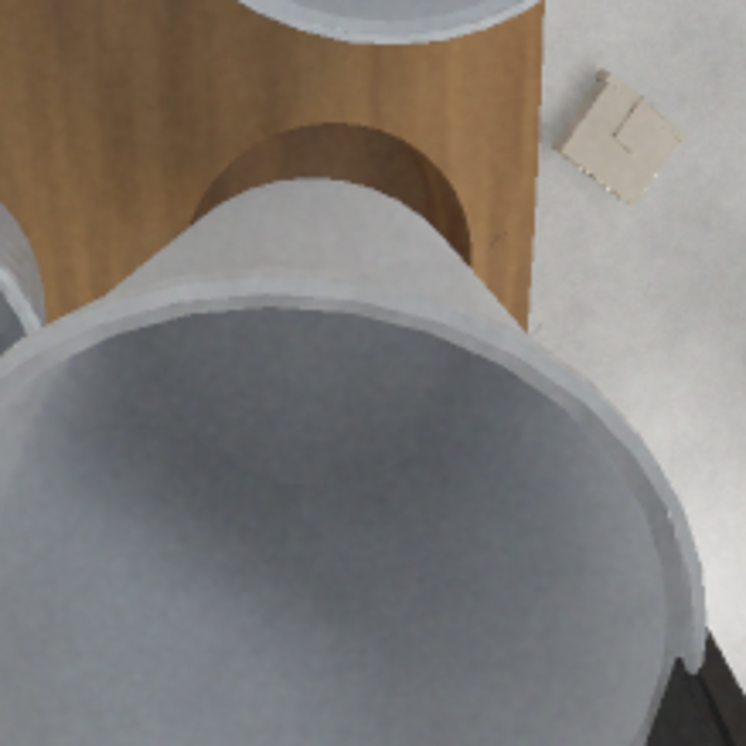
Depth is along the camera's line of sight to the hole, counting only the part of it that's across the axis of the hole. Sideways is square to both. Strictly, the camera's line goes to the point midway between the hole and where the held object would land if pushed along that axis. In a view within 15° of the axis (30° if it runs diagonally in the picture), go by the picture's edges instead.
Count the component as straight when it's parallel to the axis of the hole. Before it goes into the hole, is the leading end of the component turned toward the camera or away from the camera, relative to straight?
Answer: away
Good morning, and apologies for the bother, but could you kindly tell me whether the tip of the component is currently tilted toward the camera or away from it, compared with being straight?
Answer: Away
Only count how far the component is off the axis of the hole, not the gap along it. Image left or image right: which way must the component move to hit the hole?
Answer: Image right
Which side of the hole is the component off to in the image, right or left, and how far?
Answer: Left, 7.1 mm
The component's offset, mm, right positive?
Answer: -7.1 mm
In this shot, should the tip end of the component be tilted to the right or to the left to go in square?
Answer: It should be tilted to the left.
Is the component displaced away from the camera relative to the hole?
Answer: No
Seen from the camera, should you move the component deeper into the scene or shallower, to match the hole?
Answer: Deeper
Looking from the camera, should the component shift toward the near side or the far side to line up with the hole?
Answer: Far side
